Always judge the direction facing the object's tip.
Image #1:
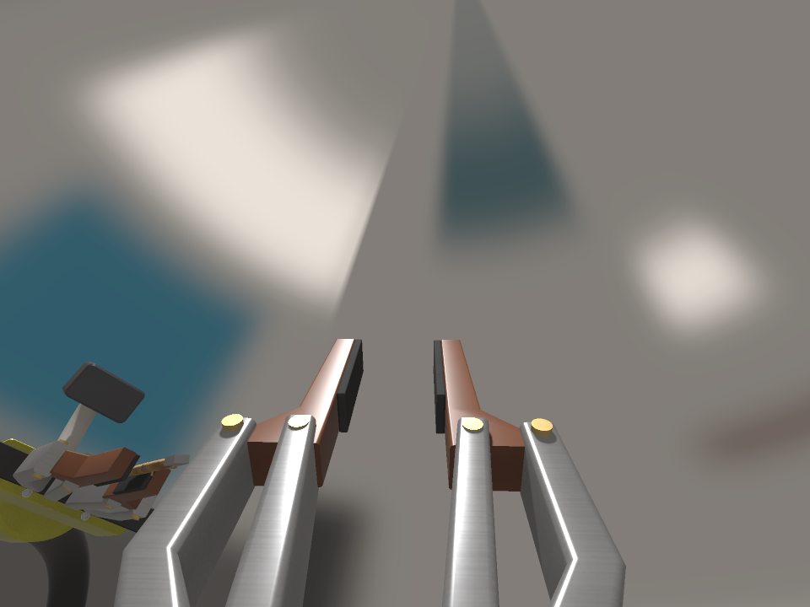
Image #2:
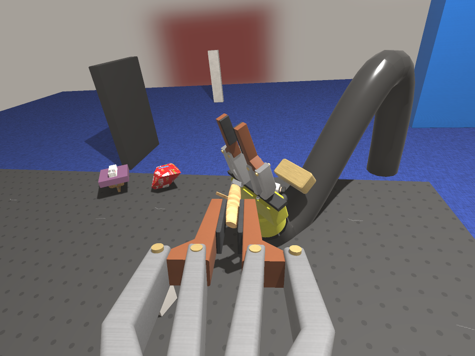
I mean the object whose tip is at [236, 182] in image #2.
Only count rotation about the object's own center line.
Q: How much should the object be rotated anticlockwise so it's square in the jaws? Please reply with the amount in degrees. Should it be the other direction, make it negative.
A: -25
